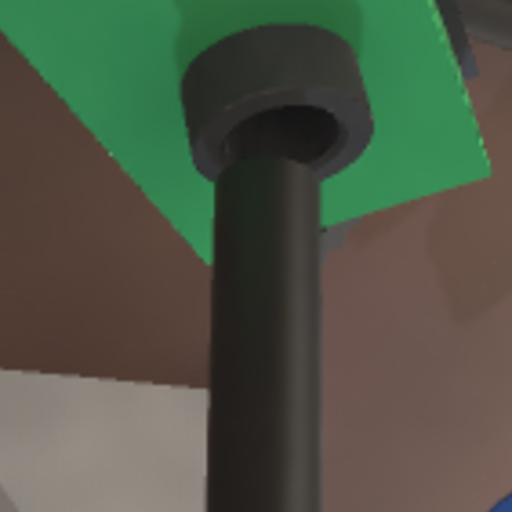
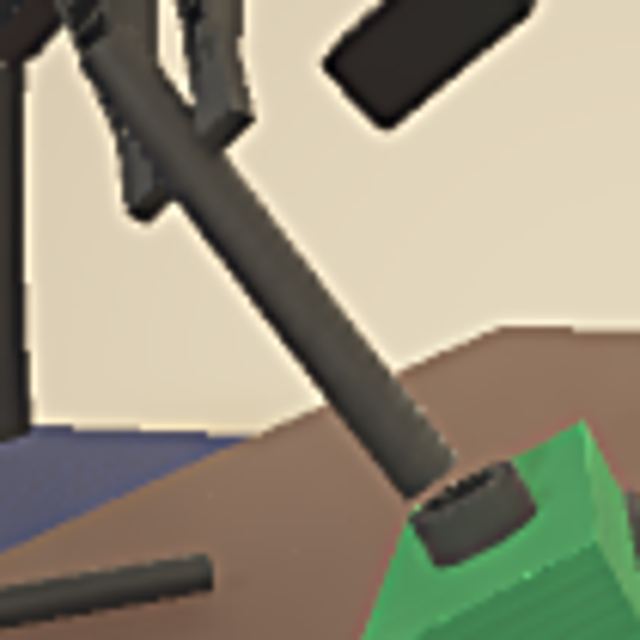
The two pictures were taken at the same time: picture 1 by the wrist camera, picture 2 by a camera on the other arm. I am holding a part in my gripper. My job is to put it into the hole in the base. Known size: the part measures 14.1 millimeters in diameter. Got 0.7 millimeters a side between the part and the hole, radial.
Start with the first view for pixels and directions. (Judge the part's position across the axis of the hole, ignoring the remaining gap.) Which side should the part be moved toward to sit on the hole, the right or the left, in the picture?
right

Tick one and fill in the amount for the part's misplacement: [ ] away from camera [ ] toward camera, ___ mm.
Away from camera, 2.2 mm

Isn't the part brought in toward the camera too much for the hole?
No

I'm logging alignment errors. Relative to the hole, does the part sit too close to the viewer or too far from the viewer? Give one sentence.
It sits too far from the viewer.

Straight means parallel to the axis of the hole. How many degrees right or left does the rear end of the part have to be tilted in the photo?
10° right.

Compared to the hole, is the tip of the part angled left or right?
Right.
